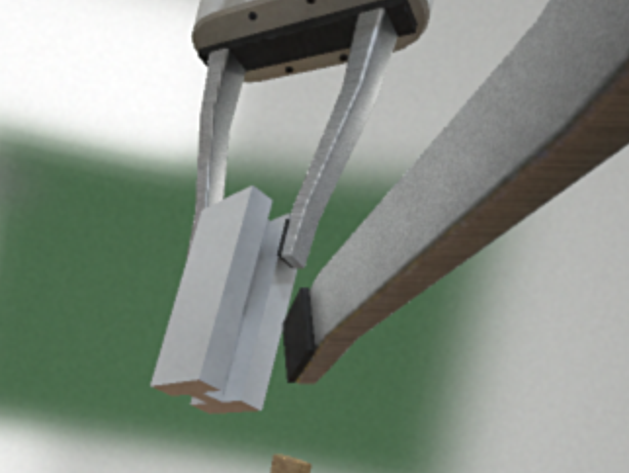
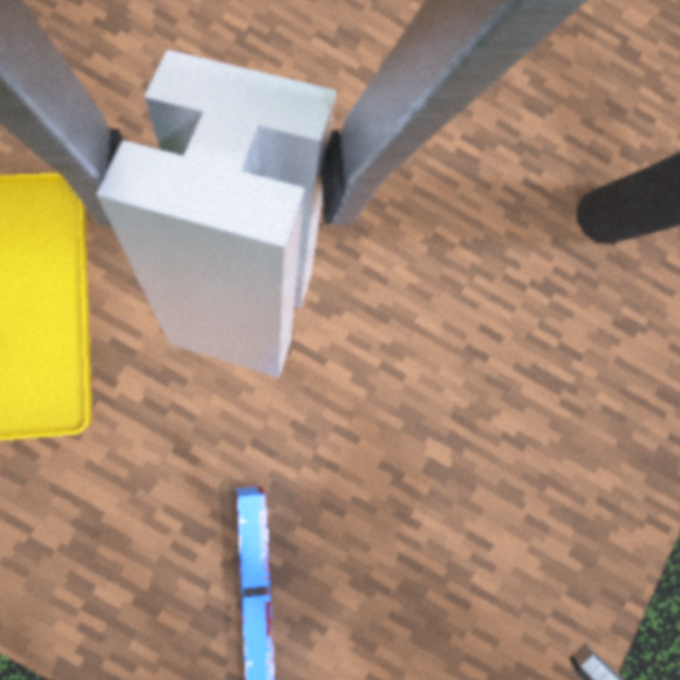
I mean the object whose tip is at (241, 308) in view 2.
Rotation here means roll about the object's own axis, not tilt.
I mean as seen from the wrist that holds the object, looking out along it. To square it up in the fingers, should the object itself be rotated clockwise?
No
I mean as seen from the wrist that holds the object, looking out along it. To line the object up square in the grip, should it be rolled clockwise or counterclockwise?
Counterclockwise
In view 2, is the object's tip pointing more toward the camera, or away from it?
Away
